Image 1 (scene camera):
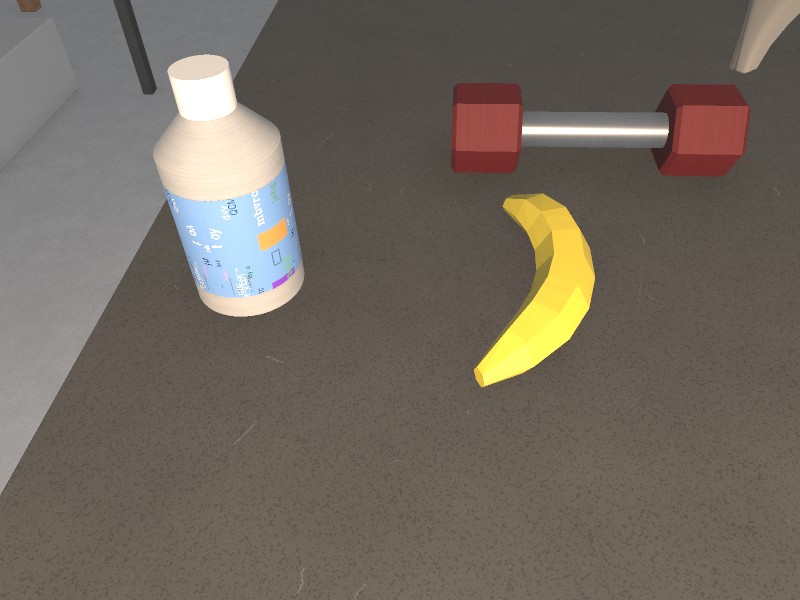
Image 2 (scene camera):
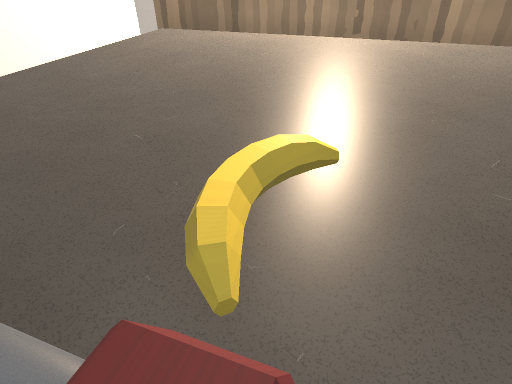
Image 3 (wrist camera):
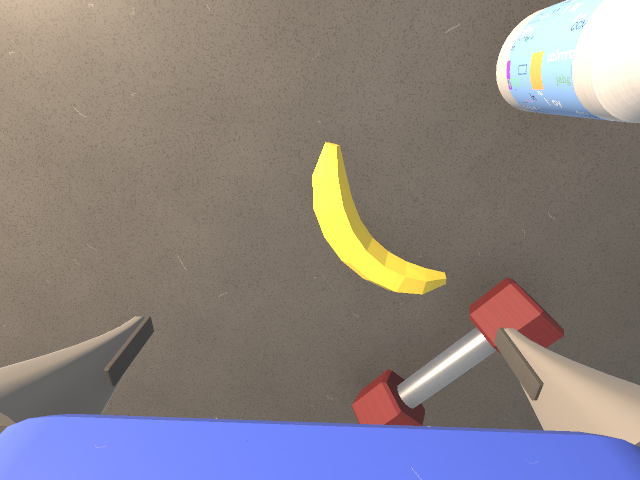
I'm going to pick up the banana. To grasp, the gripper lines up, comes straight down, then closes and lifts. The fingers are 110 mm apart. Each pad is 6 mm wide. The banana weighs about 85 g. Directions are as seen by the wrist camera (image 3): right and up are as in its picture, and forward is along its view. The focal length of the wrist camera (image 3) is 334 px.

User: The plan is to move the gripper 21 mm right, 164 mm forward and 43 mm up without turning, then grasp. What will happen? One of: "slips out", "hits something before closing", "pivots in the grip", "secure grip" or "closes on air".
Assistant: secure grip

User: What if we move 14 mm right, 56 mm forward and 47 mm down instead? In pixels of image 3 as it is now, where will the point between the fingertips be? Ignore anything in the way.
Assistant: (350, 393)

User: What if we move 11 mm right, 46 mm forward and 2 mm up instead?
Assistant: (346, 298)

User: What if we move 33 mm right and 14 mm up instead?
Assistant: (427, 283)

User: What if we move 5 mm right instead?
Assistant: (339, 328)

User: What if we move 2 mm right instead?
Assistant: (328, 329)

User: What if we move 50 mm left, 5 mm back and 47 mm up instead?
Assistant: (161, 180)

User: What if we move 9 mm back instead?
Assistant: (323, 336)
